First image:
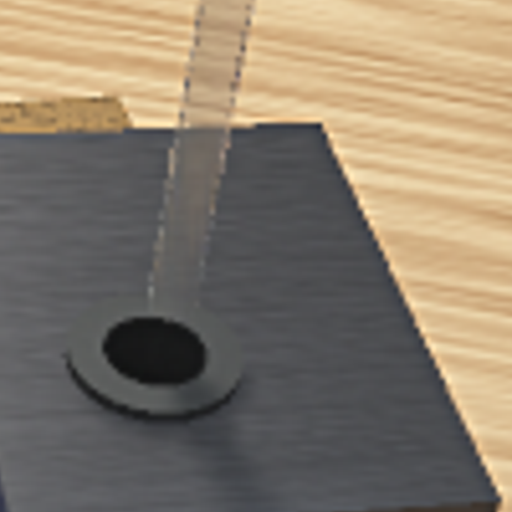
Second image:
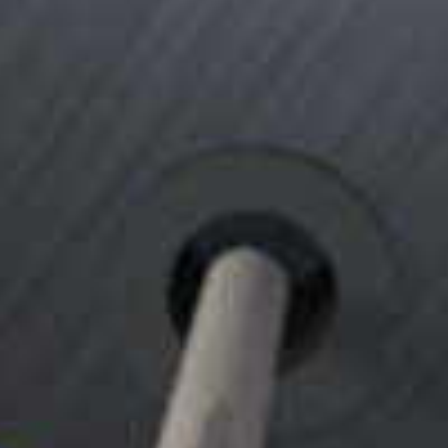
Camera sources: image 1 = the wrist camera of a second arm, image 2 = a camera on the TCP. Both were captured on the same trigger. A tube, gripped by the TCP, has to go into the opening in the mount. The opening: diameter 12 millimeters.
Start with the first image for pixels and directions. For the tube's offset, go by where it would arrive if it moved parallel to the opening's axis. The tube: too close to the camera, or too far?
Too far

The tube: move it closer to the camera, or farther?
Closer

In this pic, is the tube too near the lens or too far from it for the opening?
Too far

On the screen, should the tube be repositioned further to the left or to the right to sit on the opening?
It should be repositioned further to the left.

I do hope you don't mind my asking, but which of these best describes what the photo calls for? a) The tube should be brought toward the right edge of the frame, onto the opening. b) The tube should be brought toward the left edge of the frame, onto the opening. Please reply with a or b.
b
